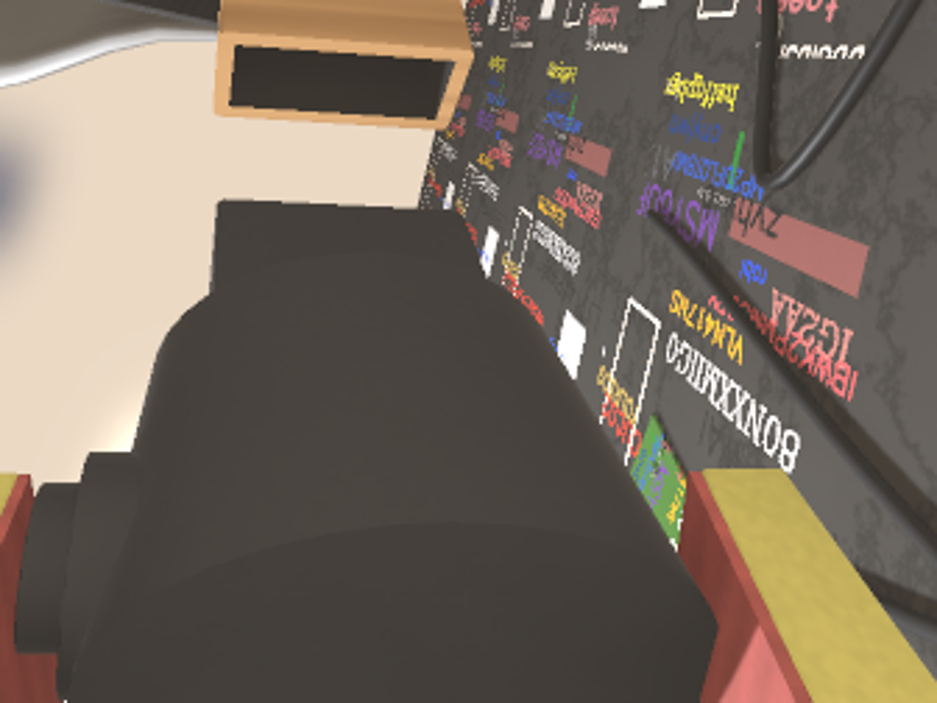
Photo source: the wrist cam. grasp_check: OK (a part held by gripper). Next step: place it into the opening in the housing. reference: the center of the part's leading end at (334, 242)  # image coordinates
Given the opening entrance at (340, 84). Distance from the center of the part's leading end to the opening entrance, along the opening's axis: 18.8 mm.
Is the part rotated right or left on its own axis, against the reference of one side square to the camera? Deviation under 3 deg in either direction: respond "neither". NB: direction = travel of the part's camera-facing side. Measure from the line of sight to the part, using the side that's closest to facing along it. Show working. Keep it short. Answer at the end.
Across its tip, its midline runs from (219, 237) to (445, 247)
Square to the camera, that would run from (221, 261) to (447, 223)
So it's rolled about 15° right
=> right
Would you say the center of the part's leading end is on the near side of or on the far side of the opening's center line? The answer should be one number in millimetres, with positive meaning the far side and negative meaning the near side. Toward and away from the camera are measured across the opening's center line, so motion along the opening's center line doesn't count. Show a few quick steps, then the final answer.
Tip at (334, 242), opening at (340, 84)
Gap along the axis ≈ 18.8 mm
Pushed straight in, it lands at (326, 104)
Its miss has a component of 19.6 px to the far side
Scale that way ≈ 5.8 px/mm
Offset = 19.6 / 5.8 = 3.4 mm
=> 3.4
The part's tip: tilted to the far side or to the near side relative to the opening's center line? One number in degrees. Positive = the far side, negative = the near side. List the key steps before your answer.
If it were straight, the part would be seen about 57° from end-on
It's seen about 39° from end-on
Its tail end leans 57 - 39 = 18° to the near side, so its tip points to the far side
=> 18
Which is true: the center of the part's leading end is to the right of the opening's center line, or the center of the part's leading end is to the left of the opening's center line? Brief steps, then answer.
Tip at (334, 242), opening at (340, 84)
Gap along the axis ≈ 18.8 mm
Pushed straight in, it lands at (326, 104)
Its miss has a component of 14.7 px left
Scale that way ≈ 8.59 px/mm
Offset = 14.7 / 8.59 = 1.7 mm
=> left
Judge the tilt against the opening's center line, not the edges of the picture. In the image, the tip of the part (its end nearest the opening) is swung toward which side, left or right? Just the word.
left
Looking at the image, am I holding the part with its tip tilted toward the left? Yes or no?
Yes
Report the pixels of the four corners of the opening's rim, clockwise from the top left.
(235, 44), (456, 60), (435, 119), (228, 106)
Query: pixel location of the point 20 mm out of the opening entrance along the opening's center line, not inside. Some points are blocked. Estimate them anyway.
(351, 232)
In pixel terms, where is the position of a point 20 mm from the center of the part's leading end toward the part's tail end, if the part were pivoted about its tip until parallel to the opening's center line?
(346, 445)
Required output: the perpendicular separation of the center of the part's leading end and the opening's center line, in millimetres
3.8
